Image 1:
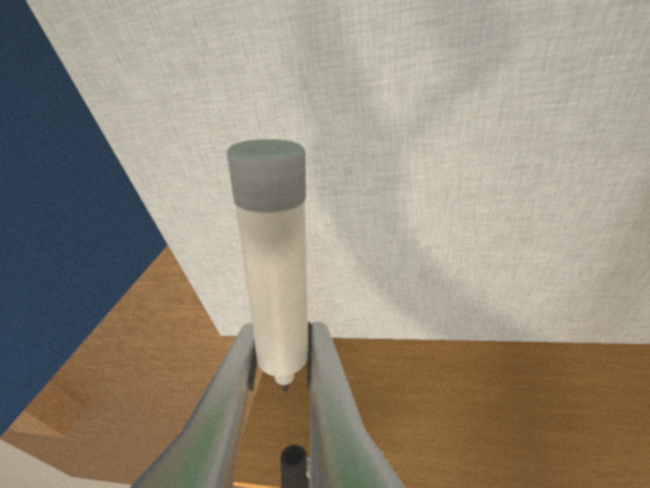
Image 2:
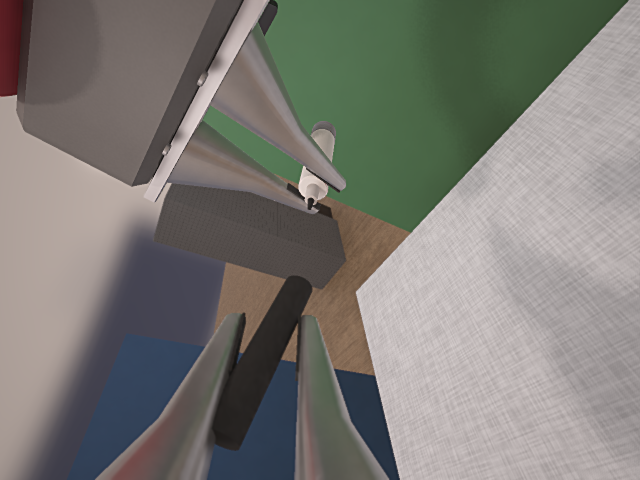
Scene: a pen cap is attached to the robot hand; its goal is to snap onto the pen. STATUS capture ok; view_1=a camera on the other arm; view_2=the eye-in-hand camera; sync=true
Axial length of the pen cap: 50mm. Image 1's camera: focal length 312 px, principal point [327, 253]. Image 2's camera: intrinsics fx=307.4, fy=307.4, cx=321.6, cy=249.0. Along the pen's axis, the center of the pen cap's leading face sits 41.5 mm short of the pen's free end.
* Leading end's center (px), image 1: [293, 455]
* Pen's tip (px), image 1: [285, 388]
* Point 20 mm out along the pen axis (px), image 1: [288, 426]
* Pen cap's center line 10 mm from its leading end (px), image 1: [293, 475]
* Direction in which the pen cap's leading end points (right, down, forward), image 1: [0.03, -0.96, -0.29]
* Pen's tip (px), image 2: [309, 208]
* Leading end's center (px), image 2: [299, 285]
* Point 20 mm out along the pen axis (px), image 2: [303, 240]
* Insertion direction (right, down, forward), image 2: [0.09, -0.73, 0.68]
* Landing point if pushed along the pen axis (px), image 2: [312, 208]
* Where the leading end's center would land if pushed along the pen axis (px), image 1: [288, 384]

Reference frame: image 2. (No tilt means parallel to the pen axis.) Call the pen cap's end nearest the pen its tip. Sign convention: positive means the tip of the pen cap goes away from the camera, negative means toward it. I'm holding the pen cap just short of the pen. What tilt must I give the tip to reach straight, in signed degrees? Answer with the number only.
-7

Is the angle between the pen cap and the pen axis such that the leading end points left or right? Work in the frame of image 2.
Right

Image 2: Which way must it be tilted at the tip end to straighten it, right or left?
left

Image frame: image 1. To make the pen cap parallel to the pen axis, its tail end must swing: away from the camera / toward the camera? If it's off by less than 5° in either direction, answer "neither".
Away

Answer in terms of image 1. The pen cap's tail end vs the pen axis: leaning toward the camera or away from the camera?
Toward

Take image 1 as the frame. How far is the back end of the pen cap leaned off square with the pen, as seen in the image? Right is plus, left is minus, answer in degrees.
-3°

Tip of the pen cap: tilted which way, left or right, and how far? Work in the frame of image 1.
3° to the right

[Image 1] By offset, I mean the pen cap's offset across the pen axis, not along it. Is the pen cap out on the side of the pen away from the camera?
Yes

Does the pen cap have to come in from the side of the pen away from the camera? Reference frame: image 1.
Yes
